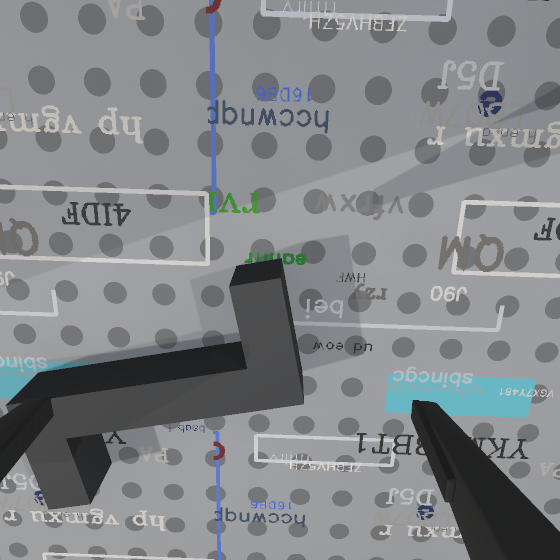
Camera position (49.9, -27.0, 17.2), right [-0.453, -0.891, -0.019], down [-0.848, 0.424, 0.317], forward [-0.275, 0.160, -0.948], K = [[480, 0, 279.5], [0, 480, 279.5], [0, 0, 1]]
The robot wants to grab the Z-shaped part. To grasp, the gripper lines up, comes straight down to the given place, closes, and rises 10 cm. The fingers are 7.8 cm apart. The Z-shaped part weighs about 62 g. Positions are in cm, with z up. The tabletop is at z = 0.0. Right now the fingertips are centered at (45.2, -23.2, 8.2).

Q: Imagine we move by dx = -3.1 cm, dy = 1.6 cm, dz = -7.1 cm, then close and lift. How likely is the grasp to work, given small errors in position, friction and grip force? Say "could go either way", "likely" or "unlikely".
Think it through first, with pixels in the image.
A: Open fingertips: (152, 380) and (357, 381)
Their height above the table: 1.1 cm
Way in: a finger hits the Z-shaped part at (139, 392).
Answer: unlikely

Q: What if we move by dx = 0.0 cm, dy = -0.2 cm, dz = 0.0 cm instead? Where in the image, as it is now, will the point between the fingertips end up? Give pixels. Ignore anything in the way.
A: (238, 403)

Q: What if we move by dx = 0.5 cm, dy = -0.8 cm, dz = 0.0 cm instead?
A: (251, 375)
